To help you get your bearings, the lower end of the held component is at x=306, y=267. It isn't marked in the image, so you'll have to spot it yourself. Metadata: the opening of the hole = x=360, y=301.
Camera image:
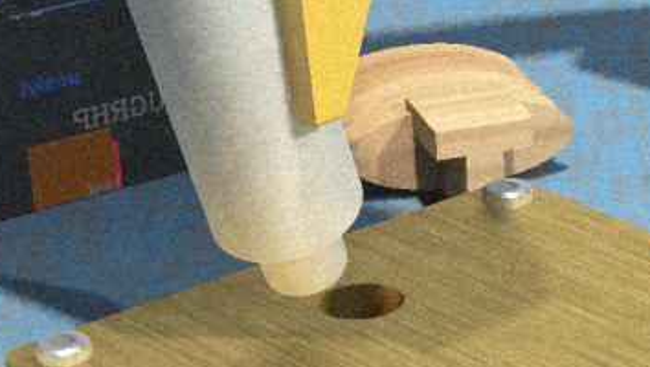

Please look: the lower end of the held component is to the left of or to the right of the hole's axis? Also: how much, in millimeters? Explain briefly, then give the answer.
Lower end at x=306, y=267, hole at x=360, y=301
Gap along the axis ≈ 5.5 mm
Pushed straight in, it lands at x=310, y=312
Its miss has a component of 51.2 px to the left
Scale that way ≈ 8.8 px/mm
Offset = 51.2 / 8.8 = 5.8 mm
=> 5.8 mm left

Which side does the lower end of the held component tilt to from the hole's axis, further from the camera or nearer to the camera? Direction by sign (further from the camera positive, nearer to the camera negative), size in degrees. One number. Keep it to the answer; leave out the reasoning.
20

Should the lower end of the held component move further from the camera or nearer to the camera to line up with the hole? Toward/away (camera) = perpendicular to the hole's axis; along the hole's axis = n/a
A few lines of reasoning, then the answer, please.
Lower end at x=306, y=267, hole at x=360, y=301
Gap along the axis ≈ 5.5 mm
Pushed straight in, it lands at x=310, y=312
Its miss has a component of 7.5 px nearer to the camera
Scale that way ≈ 3.55 px/mm
Offset = 7.5 / 3.55 = 2.1 mm
=> Further

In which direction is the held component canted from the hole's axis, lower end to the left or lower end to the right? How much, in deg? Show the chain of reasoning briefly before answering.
Lower end at x=306, y=267
30 mm back along its center line: x=238, y=66
If it were straight, that would be at x=288, y=13
The difference has a component of 52.2 px to the left
At about 9.37 px/mm, that's 52.2 / 9.37 = 5.6 mm
Its top leans asin(5.6 / 30) = 11° that way, so its lower end points to the right
=> 11° right

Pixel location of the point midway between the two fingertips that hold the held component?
x=256, y=101

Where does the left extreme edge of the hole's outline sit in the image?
x=316, y=304

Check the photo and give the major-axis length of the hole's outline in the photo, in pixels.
88

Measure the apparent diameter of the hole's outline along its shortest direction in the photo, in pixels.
35

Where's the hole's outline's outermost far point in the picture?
x=359, y=284

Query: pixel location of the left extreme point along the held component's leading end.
x=267, y=275

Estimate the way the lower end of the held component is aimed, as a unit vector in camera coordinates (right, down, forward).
[0.19, 0.70, 0.69]
